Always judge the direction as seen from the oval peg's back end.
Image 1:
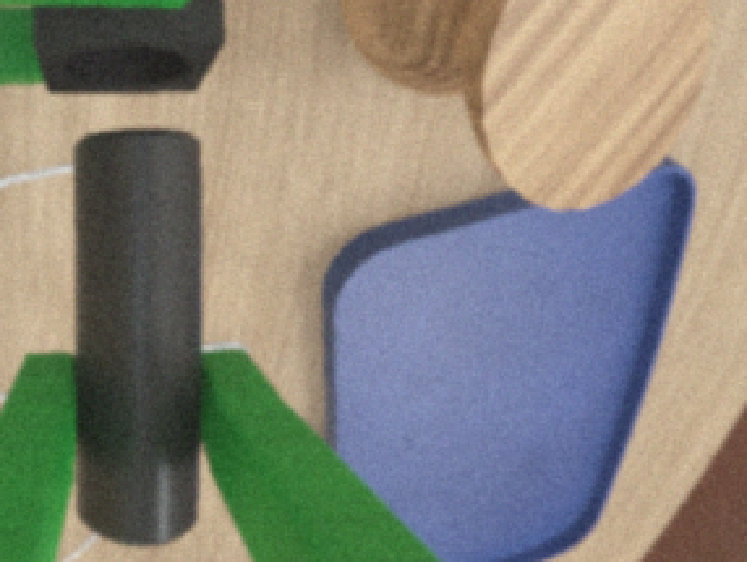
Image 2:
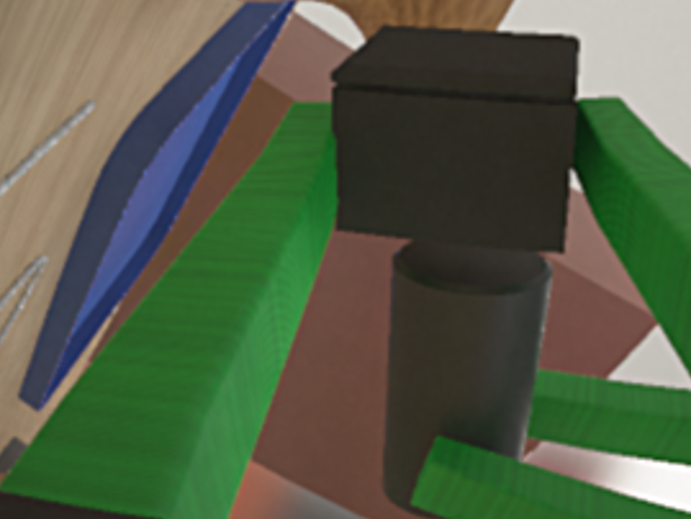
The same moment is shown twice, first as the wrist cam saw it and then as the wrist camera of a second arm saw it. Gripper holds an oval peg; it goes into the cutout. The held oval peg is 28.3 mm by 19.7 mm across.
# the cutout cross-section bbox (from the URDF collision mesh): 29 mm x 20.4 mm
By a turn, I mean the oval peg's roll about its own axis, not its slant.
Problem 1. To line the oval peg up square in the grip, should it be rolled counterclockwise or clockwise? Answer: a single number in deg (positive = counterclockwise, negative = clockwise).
5

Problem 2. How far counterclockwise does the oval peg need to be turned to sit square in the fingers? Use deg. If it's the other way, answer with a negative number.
5
